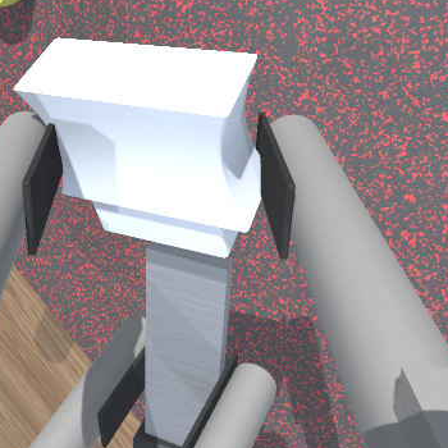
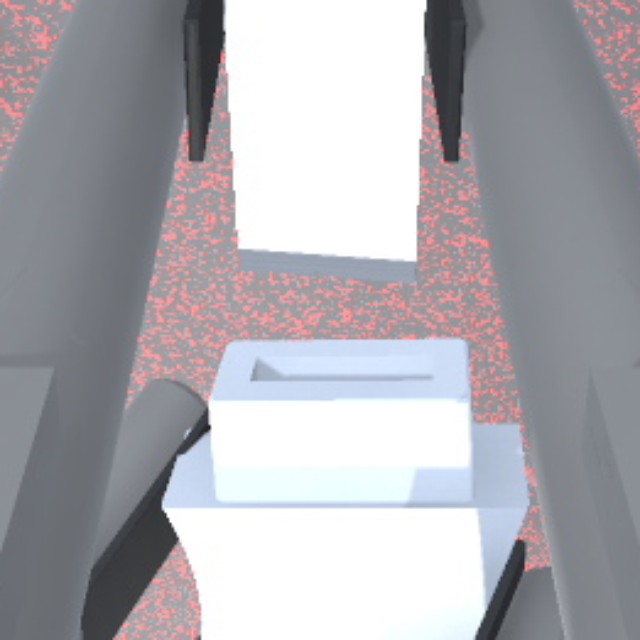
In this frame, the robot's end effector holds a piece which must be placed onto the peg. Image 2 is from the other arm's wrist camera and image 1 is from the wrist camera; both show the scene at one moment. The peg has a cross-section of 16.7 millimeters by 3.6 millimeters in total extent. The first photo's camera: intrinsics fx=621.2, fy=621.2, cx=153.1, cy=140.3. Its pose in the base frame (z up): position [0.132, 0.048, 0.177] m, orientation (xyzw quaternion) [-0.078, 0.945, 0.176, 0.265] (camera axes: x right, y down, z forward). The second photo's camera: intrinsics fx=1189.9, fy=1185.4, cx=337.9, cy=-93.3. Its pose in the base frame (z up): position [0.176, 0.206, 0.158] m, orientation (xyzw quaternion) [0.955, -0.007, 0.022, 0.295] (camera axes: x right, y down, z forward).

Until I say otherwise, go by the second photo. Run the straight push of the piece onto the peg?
No. Swing the piece's back end 3° left and 21° away from the camera, pivoting on its leading end. Turn it 2° counterclockwise, as seen from its back end. Shift the piece 1.2 mm left and 4.3 mm away from the camera. Then push it straight on.
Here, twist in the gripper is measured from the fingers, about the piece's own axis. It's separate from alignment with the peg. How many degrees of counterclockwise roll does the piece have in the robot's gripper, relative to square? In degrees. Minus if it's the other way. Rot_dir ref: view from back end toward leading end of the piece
-23
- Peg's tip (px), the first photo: (189, 253)
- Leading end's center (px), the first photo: (174, 219)
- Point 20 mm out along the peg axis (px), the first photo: (193, 162)
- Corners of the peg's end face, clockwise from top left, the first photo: (153, 238), (233, 259), (227, 270), (146, 248)
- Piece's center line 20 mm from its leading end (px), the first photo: (151, 141)
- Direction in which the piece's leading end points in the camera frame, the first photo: [0.21, 0.71, 0.67]
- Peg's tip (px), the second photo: (328, 262)
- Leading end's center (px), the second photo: (342, 368)
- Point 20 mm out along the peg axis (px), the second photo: (330, 400)
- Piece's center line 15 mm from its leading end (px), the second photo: (350, 508)
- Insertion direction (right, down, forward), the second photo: [0.00, -0.87, -0.49]
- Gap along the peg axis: 9.9 mm
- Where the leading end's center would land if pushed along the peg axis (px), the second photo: (341, 297)
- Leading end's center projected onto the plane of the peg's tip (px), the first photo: (173, 263)
